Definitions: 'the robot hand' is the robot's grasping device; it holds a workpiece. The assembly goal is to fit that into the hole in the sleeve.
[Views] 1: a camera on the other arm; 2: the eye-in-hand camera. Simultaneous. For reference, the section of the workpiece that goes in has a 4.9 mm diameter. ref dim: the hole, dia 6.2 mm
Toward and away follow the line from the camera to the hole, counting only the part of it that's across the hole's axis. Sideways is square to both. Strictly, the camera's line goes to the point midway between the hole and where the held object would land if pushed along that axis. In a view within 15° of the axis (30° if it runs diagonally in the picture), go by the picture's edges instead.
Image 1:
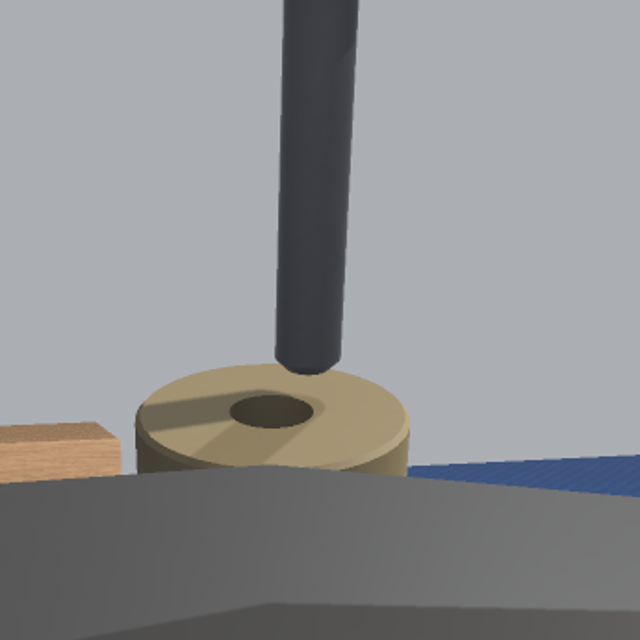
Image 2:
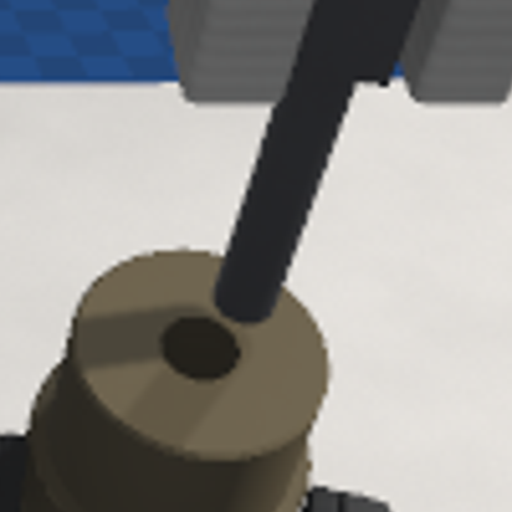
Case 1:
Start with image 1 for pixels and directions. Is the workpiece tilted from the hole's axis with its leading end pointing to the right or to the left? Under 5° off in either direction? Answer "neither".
neither
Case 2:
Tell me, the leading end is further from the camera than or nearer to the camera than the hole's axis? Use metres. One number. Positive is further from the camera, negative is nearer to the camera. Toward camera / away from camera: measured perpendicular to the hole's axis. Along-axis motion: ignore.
0.003
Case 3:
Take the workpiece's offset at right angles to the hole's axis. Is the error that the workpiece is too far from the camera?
Yes
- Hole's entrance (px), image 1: [271, 411]
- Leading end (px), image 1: [307, 367]
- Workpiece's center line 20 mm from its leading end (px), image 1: [317, 84]
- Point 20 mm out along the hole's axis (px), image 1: [275, 129]
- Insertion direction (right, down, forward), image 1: [0.03, 0.88, 0.48]
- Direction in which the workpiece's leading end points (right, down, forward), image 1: [0.02, 0.88, 0.47]
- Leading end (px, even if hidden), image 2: [241, 306]
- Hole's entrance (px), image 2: [199, 348]
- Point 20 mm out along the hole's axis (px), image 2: [251, 186]
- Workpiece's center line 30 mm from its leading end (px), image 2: [332, 42]
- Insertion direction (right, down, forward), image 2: [0.00, 0.62, 0.78]
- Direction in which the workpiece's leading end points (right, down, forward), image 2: [-0.01, 0.63, 0.78]
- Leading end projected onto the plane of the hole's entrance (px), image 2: [235, 322]
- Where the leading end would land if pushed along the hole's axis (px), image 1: [306, 395]
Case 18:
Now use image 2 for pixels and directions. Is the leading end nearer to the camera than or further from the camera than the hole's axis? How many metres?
Further, 0.004 m
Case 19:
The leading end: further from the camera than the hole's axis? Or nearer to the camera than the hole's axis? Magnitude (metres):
Further, 0.004 m
